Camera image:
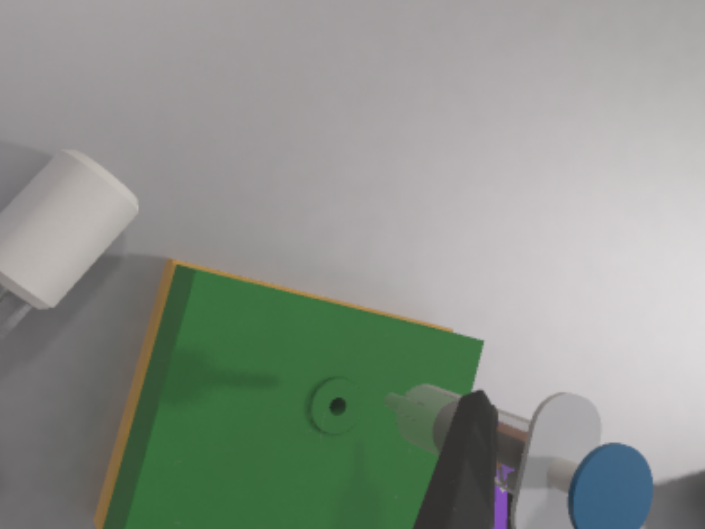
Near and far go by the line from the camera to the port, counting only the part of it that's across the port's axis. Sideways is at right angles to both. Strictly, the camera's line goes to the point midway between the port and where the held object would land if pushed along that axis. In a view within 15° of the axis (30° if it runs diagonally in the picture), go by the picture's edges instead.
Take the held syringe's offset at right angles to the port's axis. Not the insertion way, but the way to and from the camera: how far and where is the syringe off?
3.4 mm too far from the camera
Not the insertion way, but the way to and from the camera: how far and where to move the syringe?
3.4 mm closer to the camera
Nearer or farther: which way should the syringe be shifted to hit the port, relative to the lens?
Nearer
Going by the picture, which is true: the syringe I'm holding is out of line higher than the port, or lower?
higher
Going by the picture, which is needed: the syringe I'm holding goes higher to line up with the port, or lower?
lower
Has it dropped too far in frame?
No
